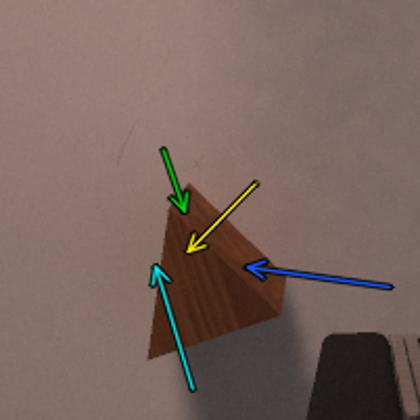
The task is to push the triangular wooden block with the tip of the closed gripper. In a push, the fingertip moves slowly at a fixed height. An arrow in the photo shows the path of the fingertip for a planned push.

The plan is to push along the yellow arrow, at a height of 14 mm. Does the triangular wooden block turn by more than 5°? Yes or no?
Yes
